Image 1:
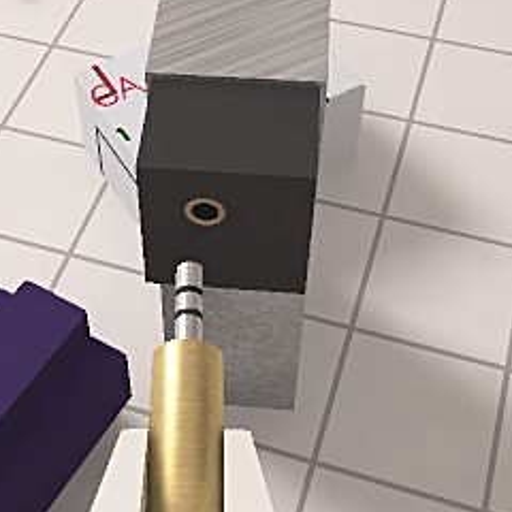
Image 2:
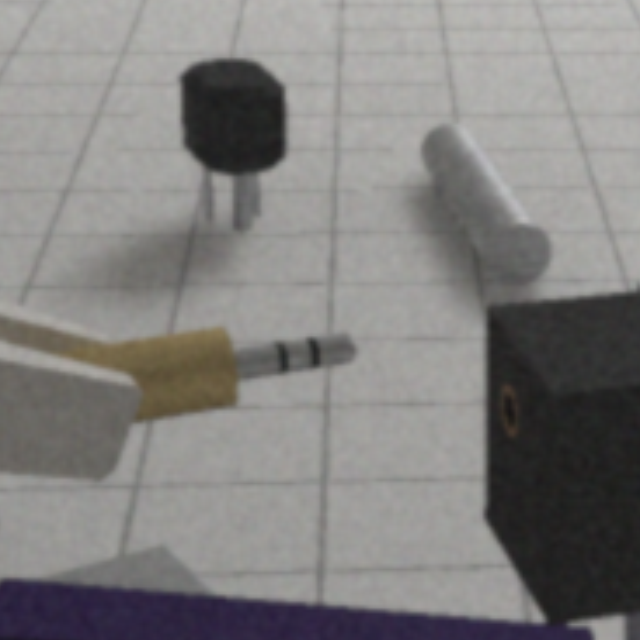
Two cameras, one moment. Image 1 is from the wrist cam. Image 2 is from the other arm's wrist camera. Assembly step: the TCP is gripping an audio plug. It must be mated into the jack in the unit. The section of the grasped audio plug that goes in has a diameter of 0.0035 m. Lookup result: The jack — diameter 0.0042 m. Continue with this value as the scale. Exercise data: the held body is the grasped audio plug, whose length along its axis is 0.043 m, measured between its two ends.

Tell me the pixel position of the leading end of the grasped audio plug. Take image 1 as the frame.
(189, 266)
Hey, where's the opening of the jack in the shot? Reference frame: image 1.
(205, 211)
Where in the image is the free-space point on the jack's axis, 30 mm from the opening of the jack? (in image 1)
(183, 383)
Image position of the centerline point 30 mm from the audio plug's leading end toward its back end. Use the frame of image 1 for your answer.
(185, 478)
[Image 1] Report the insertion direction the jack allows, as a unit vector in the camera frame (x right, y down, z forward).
[0.12, -0.75, 0.65]
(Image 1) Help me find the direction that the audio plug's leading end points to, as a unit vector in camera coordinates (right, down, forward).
[0.03, -0.77, 0.64]
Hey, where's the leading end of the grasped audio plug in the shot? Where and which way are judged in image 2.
(352, 346)
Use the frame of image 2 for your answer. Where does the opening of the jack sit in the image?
(509, 410)
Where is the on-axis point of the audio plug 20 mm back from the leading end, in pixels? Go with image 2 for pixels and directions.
(172, 375)
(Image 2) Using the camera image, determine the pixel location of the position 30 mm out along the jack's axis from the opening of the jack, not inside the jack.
(247, 440)
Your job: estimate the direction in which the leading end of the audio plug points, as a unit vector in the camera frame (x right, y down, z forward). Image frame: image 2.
[0.91, -0.13, 0.39]
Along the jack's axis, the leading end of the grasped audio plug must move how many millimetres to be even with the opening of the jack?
18.0 mm
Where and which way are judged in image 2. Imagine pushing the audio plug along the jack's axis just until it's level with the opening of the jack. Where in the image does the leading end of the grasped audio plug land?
(510, 330)
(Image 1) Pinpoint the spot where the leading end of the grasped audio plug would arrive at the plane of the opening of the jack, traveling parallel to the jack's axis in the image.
(202, 167)
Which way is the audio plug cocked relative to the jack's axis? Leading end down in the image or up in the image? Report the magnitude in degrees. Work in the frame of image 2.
up, 3.3°
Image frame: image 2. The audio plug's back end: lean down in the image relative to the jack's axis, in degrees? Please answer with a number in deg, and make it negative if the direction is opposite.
3.3
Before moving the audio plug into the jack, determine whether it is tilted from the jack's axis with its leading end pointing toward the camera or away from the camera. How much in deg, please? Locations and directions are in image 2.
away, 4.1°
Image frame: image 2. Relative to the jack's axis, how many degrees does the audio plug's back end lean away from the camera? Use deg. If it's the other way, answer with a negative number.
-4.1
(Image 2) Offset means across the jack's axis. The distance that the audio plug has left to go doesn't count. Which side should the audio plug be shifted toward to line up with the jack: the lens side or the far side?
the far side
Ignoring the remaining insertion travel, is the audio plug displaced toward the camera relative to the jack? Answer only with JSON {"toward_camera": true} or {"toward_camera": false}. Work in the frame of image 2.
{"toward_camera": true}
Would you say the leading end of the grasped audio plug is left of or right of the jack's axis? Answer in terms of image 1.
left
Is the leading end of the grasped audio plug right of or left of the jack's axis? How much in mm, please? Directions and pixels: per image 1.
left, 1.2 mm
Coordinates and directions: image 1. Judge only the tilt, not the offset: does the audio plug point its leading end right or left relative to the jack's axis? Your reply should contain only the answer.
left
